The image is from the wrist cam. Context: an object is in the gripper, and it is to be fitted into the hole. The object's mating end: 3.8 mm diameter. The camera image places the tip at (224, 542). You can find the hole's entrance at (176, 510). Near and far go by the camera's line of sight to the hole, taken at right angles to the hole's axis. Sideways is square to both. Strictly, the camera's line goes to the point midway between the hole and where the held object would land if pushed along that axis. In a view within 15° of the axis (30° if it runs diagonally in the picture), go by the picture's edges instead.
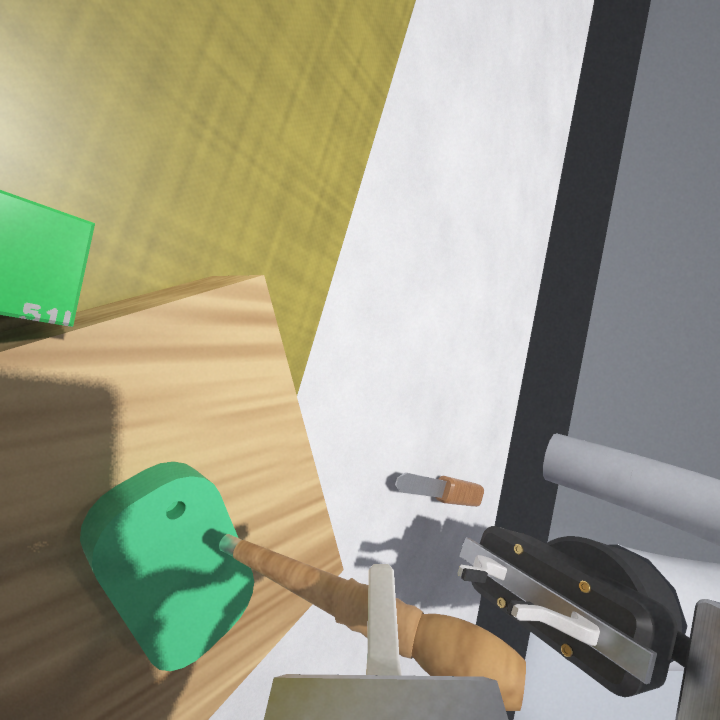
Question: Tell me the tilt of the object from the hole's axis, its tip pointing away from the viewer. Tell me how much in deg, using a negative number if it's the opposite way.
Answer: -12
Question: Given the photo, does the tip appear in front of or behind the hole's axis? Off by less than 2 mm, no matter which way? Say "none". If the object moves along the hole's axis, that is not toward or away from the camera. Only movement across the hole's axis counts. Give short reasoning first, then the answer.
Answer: Tip at (224, 542), hole at (176, 510)
Gap along the axis ≈ 9.3 mm
Pushed straight in, it lands at (207, 525)
Its miss has a component of 31.8 px away from the viewer
Scale that way ≈ 3.23 px/mm
Offset = 31.8 / 3.23 = 9.8 mm
Answer: behind
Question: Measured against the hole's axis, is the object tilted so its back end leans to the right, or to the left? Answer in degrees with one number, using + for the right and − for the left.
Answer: 13
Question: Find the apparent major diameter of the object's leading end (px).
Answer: 19
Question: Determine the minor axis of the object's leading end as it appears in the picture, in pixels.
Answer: 9
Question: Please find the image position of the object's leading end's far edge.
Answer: (227, 545)
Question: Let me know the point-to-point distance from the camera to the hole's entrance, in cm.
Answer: 10.4 cm
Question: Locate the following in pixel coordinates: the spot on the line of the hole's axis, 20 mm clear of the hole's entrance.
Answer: (215, 551)
